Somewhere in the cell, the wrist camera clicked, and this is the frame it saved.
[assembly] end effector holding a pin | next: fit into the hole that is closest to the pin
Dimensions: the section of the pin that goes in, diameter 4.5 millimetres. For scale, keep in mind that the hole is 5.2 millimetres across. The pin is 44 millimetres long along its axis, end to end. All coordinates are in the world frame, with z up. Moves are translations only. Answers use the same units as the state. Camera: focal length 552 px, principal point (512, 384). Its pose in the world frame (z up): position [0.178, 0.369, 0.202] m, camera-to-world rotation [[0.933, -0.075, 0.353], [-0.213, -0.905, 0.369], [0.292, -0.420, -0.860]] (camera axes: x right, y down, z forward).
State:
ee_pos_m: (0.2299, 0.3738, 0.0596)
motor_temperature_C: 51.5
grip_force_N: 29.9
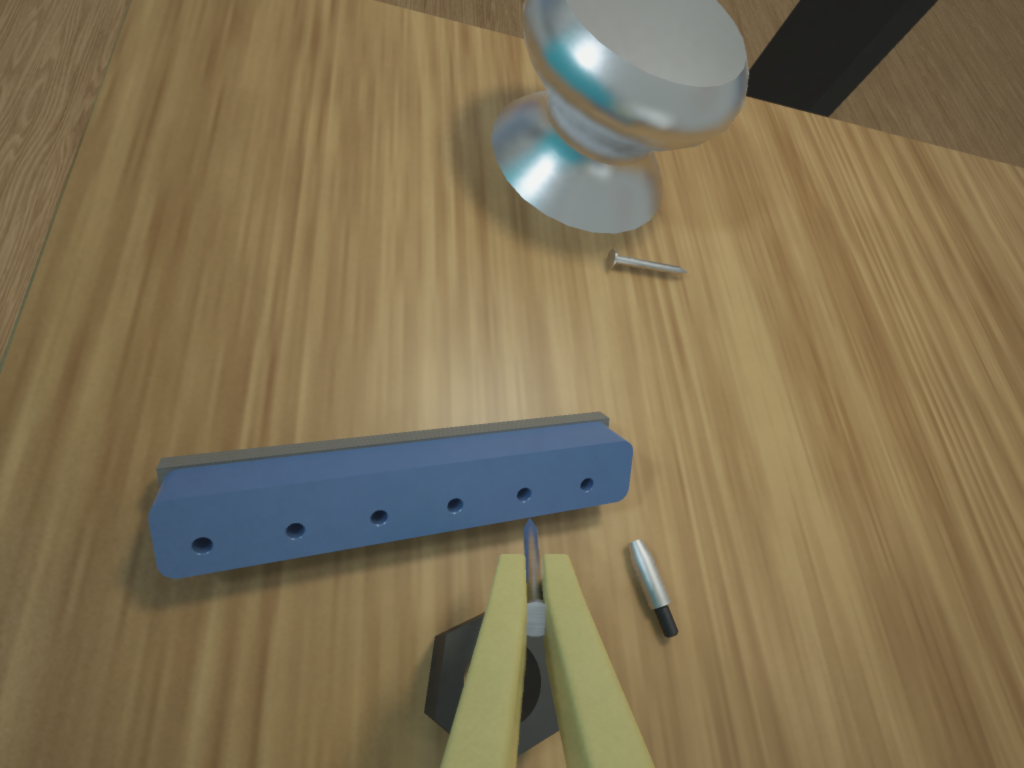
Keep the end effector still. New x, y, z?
(0.2299, 0.3738, 0.0596)

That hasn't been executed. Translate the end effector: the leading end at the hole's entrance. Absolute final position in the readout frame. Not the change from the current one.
(0.2362, 0.3847, 0.0431)
